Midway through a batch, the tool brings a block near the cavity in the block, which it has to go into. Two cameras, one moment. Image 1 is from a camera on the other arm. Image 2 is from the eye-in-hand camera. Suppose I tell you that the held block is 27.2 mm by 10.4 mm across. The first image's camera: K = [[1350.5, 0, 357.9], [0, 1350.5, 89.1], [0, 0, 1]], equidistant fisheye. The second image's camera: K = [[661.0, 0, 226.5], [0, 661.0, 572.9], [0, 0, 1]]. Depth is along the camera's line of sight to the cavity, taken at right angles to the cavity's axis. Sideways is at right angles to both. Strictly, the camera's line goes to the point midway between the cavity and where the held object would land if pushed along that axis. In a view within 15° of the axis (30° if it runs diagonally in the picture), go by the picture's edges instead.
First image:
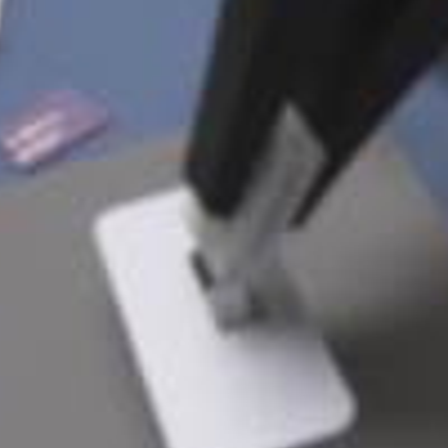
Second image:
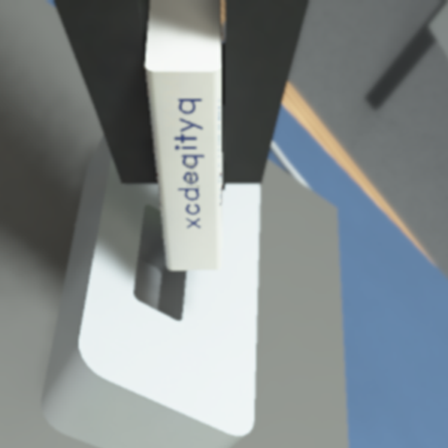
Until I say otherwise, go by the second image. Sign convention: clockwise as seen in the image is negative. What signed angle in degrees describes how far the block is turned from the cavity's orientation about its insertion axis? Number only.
3

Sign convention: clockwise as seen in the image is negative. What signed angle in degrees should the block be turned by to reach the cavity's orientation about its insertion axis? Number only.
-3

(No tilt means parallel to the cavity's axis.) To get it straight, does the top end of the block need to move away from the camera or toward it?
Away

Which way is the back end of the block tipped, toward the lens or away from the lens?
Toward the lens

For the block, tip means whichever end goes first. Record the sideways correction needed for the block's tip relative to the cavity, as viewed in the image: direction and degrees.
Left, 30°
